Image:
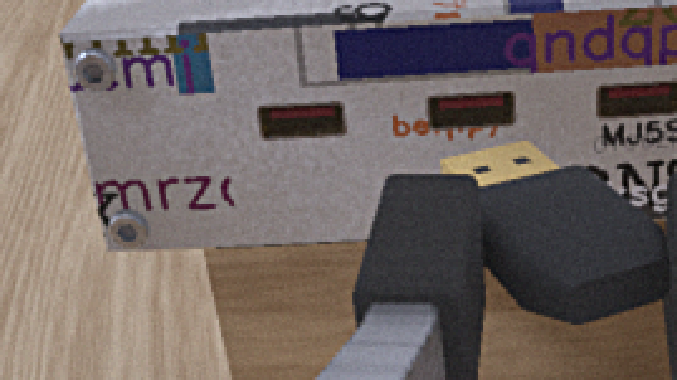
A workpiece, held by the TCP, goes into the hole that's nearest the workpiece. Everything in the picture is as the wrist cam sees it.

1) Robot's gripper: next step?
Tilt the workpiece's rear end 19° left and 3° to the far side, pivoting on its tip. Move the workpiece 1.1 mm left and 4.5 mm to the far side. Then push it straight in.
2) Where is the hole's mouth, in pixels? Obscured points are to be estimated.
[471, 110]
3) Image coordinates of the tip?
[485, 164]
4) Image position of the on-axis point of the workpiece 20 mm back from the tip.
[553, 229]
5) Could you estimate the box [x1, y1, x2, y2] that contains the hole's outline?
[428, 93, 513, 128]
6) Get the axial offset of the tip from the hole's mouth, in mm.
25.5
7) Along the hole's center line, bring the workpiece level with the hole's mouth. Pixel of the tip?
[475, 83]
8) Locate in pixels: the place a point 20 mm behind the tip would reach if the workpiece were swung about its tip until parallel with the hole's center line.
[496, 250]
